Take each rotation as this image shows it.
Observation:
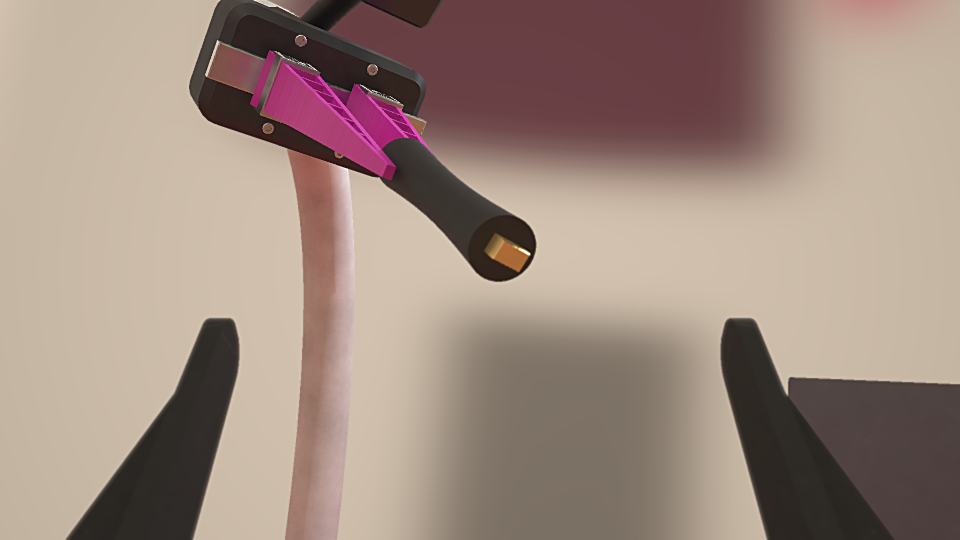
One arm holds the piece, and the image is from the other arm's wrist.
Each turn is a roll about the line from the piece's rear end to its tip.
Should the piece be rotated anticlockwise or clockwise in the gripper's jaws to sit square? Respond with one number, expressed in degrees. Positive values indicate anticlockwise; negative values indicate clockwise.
9
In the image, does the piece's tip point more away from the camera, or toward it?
toward
